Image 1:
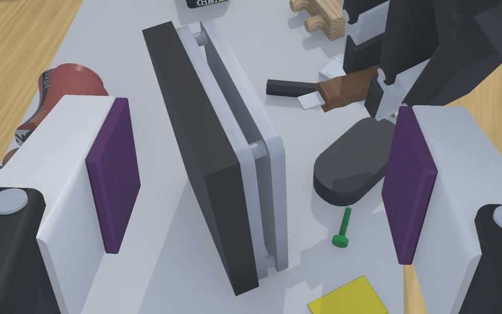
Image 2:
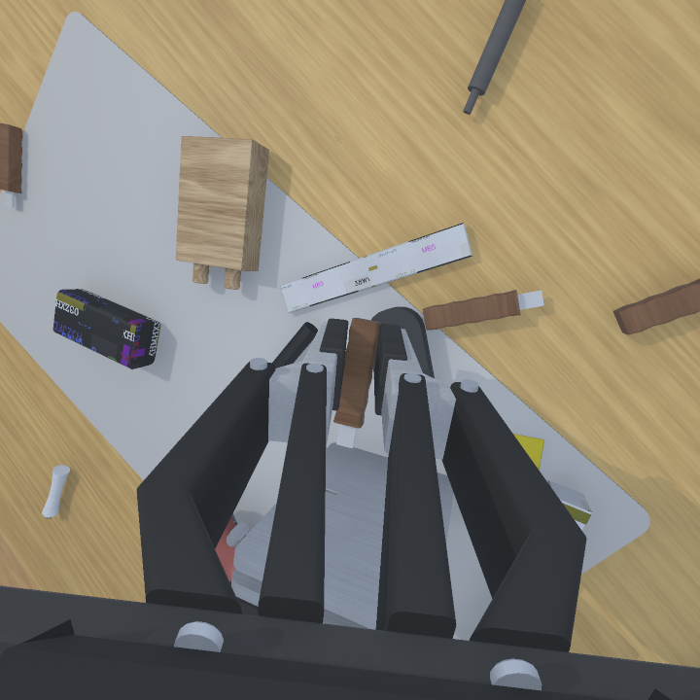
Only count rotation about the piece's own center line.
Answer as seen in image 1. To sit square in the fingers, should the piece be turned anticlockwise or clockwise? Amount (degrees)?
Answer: Clockwise, 11.6°

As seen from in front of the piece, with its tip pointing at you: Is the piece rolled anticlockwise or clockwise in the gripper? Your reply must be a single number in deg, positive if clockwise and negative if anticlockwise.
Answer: -11.6

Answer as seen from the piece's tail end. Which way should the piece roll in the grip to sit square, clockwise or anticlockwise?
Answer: Anticlockwise
